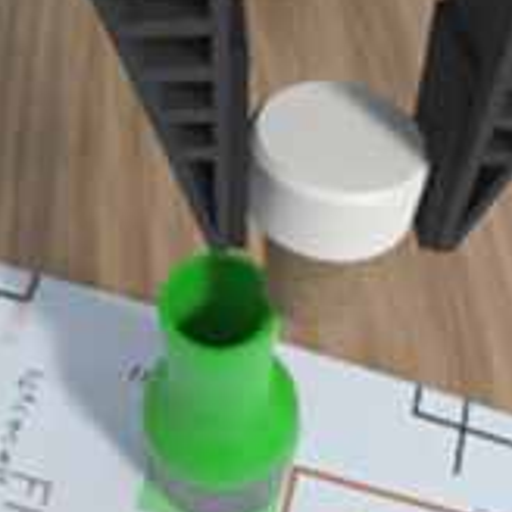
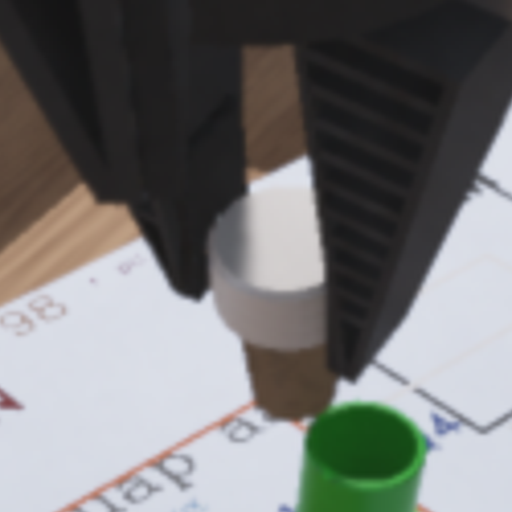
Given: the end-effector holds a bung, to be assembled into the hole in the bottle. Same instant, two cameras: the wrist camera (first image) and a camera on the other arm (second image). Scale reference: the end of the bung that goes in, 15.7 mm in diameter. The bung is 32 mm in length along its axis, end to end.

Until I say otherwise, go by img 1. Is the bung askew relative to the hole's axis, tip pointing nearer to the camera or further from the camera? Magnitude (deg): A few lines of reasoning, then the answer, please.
If it were straight, the bung would be seen about 29° from end-on
It's seen about 37° from end-on
Its rear end leans 37 - 29 = 8° further from the camera, so its tip points nearer to the camera
=> 8° nearer
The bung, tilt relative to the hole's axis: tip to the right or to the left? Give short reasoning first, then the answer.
Tip at (307, 290)
30 mm back along its center line: (339, 143)
If it were straight, that would be at (331, 167)
The difference has a component of 7.6 px to the right
At about 8.46 px/mm, that's 7.6 / 8.46 = 0.9 mm
Its rear end leans asin(0.9 / 30) = 2° that way, so its tip points to the left
=> Left
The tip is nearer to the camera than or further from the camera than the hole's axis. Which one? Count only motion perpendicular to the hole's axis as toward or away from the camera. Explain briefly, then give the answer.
Img 1: tip at (307, 290), hole at (218, 302)
Img 2: tip at (294, 387), hole at (365, 442)
Let g be the gap along the axis, d the offset away from img 1's camera, and s the offset to the right in img 1
s ≈ 13.2 mm
In img 1 it looks 1.7 mm out along the axis: 0.47 g + 0.88 d - 0.11 s = 1.7
In img 2 it looks 6.6 mm out along the axis: 0.69 g - 0.61 d + 0.39 s = 6.6
Solving: g = 3.6 mm, d = 1.7 mm
=> Further
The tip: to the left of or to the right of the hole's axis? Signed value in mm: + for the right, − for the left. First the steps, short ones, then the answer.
Tip at (307, 290), hole at (218, 302)
Gap along the axis ≈ 3.6 mm
Pushed straight in, it lands at (305, 301)
Its miss has a component of 86.1 px to the right
Scale that way ≈ 6.51 px/mm
Offset = 86.1 / 6.51 = 13.2 mm
=> +13.2
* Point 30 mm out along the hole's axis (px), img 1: (216, 185)
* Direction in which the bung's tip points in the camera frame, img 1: [-0.01, 0.44, 0.90]
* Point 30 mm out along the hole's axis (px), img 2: (389, 293)
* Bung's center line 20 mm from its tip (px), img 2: (289, 296)
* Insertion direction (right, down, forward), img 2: [-0.06, 0.62, 0.79]
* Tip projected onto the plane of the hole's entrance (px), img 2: (292, 404)
